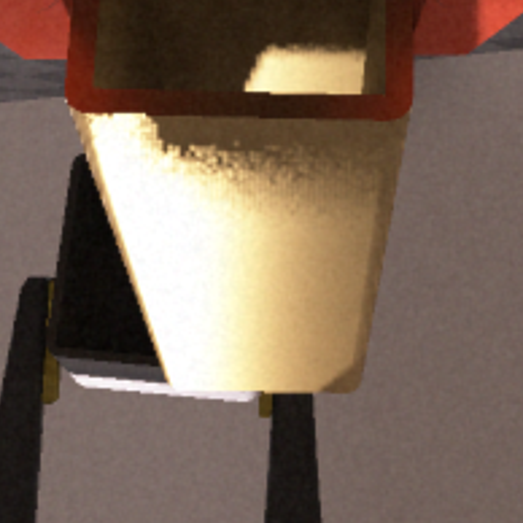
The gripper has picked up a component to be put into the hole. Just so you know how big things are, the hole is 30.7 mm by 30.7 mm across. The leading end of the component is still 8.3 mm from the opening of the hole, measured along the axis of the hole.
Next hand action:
Tilt the component's rear end 5.2° toward the bottom of the picture, pivoting on its tip. Roll it 4.1° clockwise, as seen from its rear end. Shift the component 16.8 mm to the left and 7.0 mm toward the top of the picture. Then guide it straight in.

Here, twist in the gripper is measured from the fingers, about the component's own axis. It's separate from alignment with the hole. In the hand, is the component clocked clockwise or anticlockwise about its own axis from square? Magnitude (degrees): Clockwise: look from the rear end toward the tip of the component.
clockwise, 2.8°

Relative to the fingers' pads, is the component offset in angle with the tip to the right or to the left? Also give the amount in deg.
right, 1.3°
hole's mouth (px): (163, 261)
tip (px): (266, 295)
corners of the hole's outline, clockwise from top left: (81, 160), (267, 179), (247, 365), (54, 346)
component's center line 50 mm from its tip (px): (259, 190)
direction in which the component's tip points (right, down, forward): [-0.02, 0.37, 0.93]
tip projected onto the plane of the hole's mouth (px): (266, 305)
